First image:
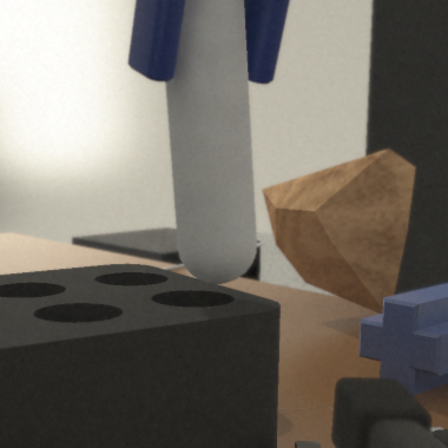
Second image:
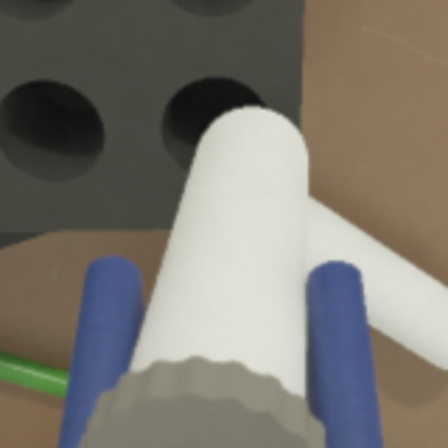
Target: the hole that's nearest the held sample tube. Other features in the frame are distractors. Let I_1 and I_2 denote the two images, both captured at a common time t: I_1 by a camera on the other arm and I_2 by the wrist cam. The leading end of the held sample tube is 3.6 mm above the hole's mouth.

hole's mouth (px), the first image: (192, 298)
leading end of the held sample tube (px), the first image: (219, 282)
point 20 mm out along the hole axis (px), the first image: (193, 218)
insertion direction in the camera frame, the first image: [0.00, 0.98, 0.19]
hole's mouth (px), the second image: (216, 129)
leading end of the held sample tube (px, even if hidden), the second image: (255, 142)
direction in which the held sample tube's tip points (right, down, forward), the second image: [0.10, -0.52, 0.85]
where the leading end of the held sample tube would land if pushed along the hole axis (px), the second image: (254, 135)
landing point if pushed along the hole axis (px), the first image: (219, 296)

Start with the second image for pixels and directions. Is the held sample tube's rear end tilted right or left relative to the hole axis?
left

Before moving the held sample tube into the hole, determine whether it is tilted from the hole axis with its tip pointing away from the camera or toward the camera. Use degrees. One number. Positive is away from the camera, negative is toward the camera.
0

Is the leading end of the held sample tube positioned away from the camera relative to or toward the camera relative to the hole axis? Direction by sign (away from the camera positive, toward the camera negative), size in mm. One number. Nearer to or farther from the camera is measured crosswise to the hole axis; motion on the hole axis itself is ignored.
+1.1

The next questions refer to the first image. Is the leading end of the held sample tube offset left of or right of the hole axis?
right

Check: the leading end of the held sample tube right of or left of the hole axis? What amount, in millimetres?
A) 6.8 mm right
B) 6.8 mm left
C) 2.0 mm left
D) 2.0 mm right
A

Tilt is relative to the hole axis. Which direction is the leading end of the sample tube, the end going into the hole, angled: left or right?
right
